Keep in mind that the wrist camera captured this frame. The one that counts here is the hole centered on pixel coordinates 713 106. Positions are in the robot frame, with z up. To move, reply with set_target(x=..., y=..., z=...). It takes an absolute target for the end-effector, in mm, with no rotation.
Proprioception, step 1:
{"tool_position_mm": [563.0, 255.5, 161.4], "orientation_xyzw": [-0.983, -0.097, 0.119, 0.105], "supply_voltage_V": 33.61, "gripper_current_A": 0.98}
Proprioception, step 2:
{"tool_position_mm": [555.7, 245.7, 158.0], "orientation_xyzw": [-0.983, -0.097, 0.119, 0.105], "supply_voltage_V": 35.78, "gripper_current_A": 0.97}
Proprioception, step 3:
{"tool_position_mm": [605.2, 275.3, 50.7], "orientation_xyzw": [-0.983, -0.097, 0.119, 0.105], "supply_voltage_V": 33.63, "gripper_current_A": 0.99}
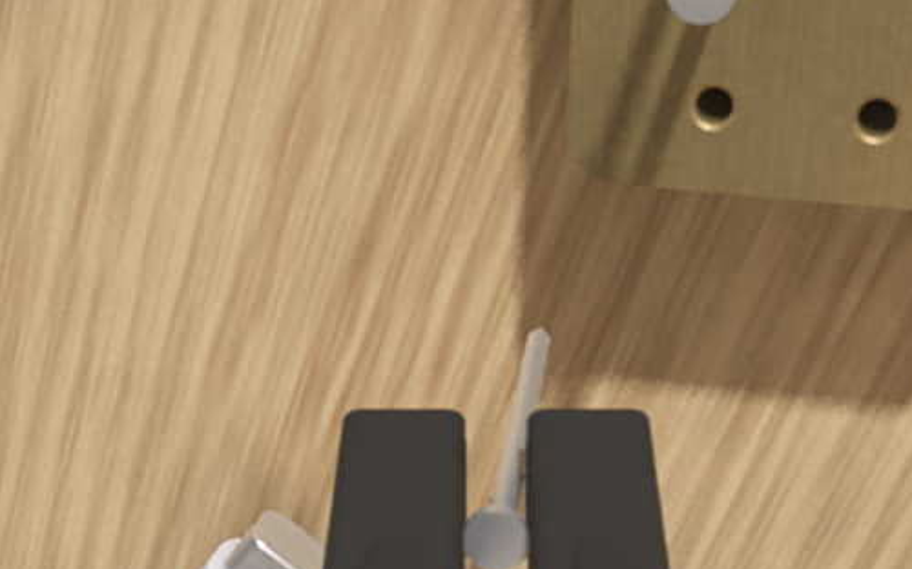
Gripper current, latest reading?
0.99 A
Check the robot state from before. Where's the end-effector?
[605.2, 275.3, 50.7]
